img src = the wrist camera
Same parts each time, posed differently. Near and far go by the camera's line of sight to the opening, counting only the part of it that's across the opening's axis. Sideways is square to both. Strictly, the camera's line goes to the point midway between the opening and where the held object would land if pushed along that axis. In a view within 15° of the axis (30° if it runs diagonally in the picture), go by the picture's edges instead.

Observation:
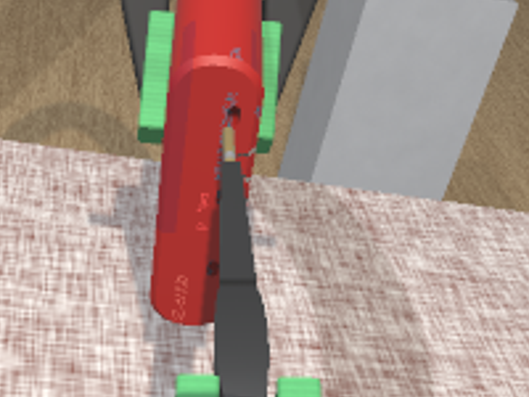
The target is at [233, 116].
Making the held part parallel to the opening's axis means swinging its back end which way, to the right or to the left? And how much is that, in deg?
2.4 deg left

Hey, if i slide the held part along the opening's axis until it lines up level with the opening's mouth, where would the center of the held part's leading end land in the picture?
[228, 118]

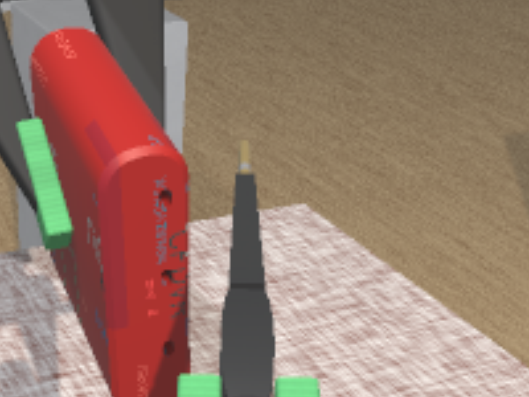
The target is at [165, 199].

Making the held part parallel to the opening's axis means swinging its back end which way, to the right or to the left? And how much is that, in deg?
19.3 deg right

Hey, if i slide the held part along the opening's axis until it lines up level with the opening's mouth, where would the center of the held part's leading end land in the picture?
[239, 142]

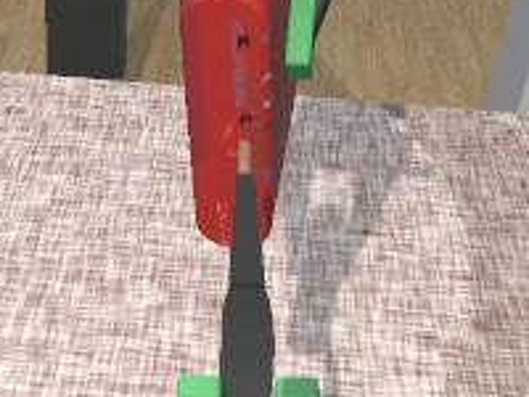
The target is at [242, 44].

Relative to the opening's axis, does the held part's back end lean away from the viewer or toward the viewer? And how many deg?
7.6 deg toward

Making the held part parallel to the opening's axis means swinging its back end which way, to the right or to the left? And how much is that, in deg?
6.7 deg left

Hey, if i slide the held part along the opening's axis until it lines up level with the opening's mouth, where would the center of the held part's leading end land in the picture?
[261, 71]

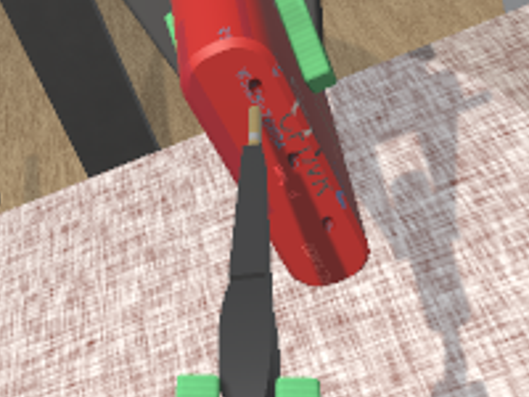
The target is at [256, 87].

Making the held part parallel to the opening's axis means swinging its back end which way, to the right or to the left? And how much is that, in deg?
7.3 deg right

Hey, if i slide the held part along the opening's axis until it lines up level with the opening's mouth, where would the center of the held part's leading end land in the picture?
[252, 96]

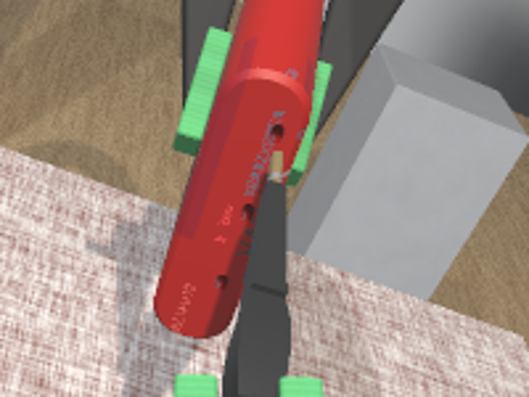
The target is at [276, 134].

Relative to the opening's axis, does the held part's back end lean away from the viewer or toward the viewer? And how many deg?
0.3 deg away

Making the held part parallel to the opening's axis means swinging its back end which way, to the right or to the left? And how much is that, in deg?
1.9 deg left

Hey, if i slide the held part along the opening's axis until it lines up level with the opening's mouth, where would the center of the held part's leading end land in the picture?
[279, 139]

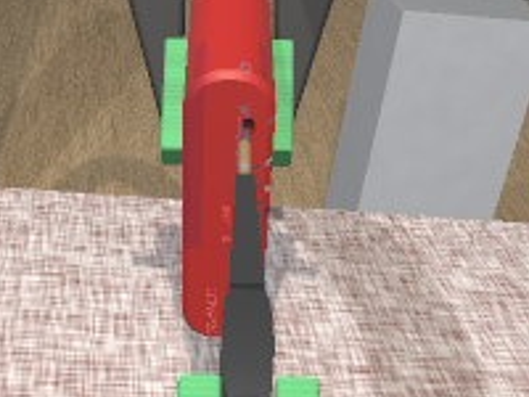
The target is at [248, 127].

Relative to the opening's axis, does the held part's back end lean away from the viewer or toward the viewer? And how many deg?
0.0 deg

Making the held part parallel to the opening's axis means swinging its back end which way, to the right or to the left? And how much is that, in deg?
0.0 deg

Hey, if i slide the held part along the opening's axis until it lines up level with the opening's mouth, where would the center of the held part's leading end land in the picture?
[244, 119]

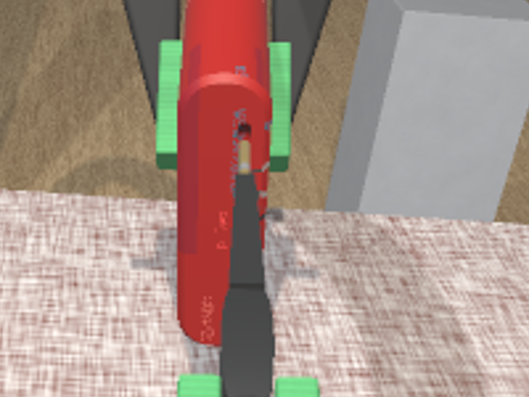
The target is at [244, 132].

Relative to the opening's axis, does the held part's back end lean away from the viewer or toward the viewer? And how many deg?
0.0 deg

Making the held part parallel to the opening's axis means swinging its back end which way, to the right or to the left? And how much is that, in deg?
0.0 deg

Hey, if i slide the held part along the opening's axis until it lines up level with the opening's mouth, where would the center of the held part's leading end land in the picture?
[244, 132]

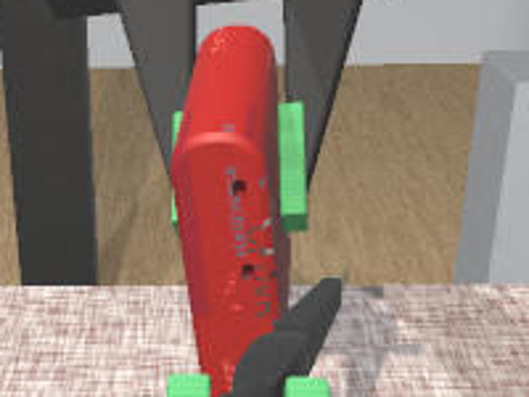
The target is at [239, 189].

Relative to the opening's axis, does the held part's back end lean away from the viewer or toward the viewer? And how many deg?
17.0 deg toward

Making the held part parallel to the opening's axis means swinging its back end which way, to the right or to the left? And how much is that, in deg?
12.4 deg right

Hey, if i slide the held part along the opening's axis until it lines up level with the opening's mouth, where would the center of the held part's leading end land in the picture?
[344, 269]
